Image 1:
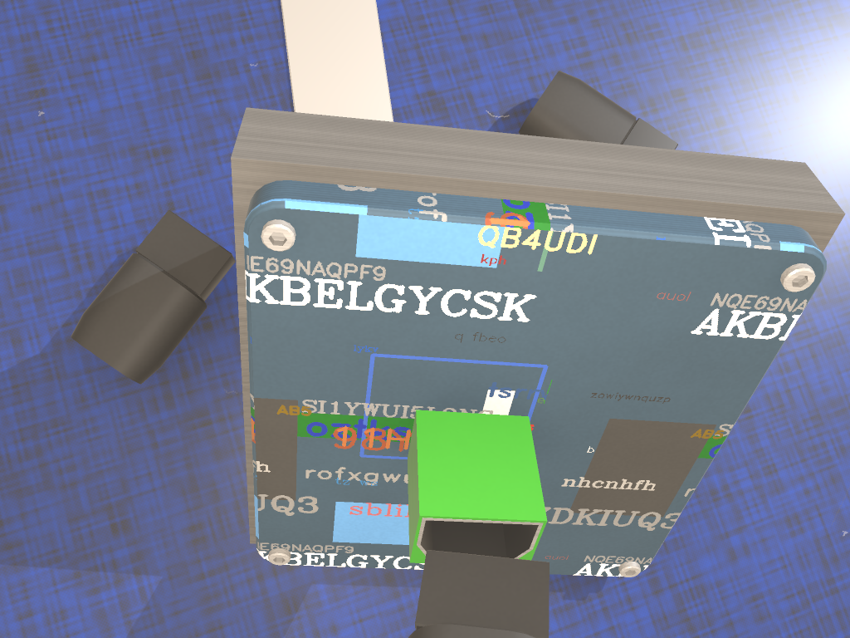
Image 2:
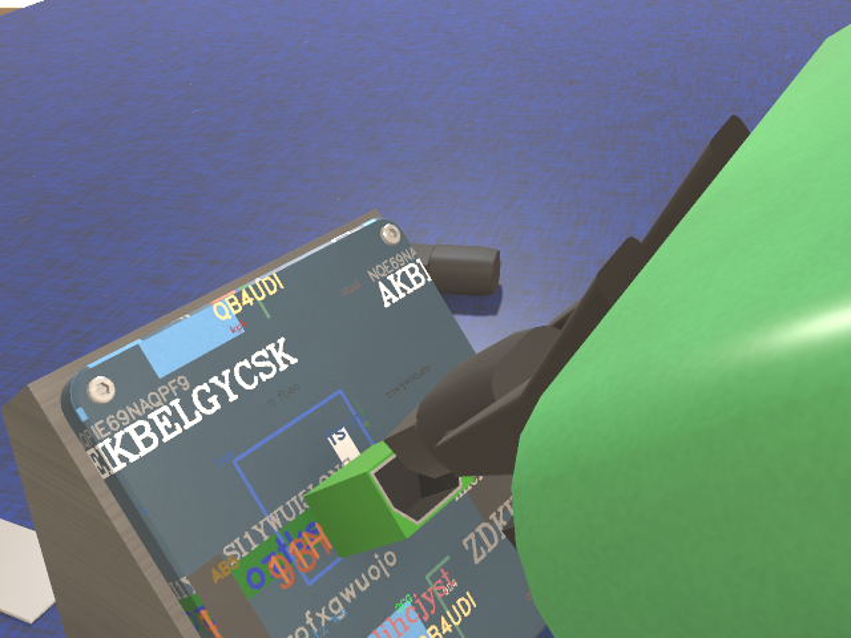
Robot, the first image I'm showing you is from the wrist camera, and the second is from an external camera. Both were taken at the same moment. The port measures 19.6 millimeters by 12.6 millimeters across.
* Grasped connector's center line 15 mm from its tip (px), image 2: (473, 414)
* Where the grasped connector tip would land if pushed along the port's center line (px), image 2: (401, 445)
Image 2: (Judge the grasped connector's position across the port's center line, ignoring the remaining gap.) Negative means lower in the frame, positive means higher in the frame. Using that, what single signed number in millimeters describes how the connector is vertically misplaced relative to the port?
+7.0 mm
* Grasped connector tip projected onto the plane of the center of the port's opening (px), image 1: (480, 518)
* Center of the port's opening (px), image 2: (422, 476)
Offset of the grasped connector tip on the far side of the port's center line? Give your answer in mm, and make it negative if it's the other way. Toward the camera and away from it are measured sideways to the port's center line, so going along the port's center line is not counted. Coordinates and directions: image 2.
-2.2
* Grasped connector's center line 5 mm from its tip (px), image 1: (484, 605)
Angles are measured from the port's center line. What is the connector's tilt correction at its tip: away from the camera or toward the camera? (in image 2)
The tip needs 10.8° toward the camera.
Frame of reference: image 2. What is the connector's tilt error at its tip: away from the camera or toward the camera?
The tip is off by 10.8° away from the camera.
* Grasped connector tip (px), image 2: (434, 432)
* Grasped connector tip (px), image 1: (486, 577)
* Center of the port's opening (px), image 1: (476, 542)
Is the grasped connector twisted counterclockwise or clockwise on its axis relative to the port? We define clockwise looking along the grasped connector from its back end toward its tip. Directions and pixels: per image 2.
Counterclockwise
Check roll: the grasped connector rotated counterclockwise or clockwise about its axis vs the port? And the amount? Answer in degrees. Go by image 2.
Counterclockwise, 8.8 degrees
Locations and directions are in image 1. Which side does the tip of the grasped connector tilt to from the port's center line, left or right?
Right
